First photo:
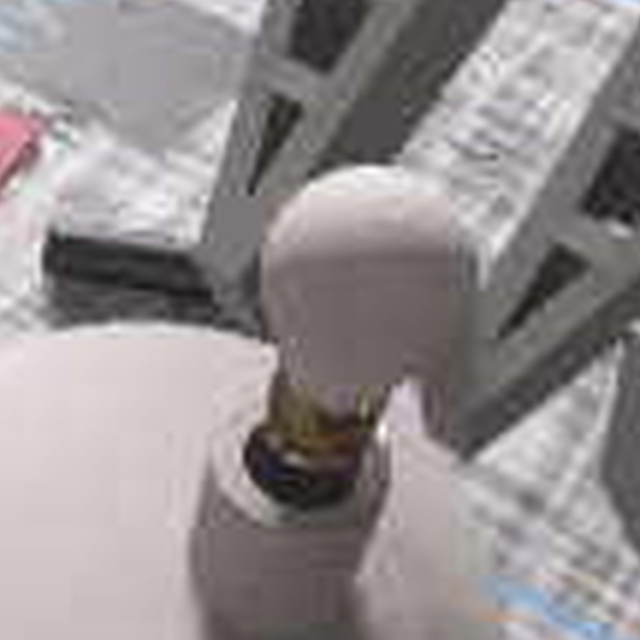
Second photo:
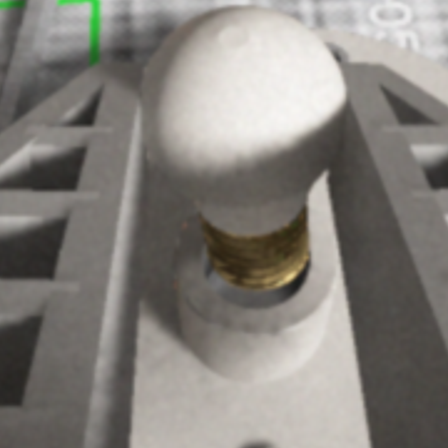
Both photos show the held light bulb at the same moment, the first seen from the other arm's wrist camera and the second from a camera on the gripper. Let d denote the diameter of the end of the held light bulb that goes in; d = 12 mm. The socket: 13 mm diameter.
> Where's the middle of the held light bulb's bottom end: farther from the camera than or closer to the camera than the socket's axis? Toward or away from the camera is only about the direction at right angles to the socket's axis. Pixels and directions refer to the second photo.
Closer
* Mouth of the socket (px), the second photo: (256, 258)
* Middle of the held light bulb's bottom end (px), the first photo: (318, 422)
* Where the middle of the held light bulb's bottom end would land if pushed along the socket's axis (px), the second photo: (256, 266)
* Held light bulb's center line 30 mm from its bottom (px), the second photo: (238, 70)
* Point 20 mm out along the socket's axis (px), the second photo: (262, 179)
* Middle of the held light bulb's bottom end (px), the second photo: (258, 248)
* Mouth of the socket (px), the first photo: (302, 460)
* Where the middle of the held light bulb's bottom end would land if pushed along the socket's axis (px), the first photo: (308, 455)
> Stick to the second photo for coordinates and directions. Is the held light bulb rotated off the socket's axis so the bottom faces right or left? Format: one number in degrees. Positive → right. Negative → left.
5
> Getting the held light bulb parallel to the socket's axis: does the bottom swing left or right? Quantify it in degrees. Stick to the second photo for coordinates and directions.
Left, 5°
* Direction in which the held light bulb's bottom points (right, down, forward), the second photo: [0.11, 0.67, 0.74]
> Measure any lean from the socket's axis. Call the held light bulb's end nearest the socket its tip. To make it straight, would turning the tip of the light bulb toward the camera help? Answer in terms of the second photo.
No
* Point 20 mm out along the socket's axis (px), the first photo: (342, 329)
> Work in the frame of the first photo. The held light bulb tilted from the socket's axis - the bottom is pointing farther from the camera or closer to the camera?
Farther
